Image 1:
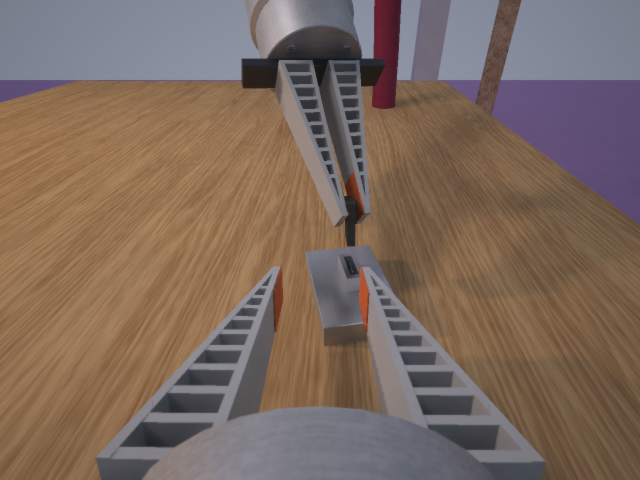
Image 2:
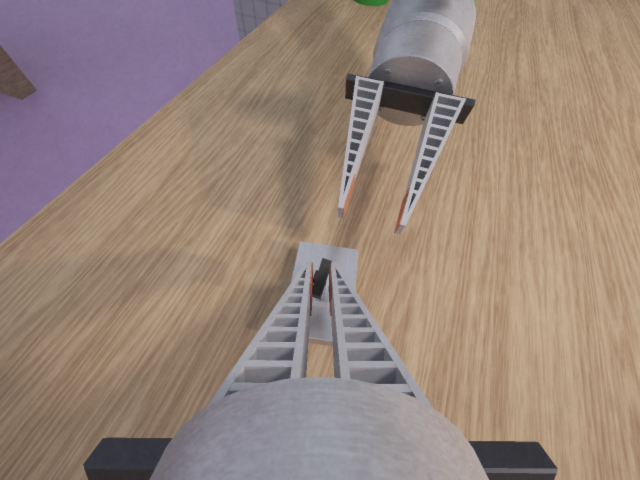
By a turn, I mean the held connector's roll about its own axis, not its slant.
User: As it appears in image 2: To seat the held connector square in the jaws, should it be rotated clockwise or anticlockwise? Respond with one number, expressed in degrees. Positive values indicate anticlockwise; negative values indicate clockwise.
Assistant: 18
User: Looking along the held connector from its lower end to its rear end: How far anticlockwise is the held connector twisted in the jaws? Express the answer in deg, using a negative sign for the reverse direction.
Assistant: 18
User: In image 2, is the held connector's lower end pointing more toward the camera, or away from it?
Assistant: Away
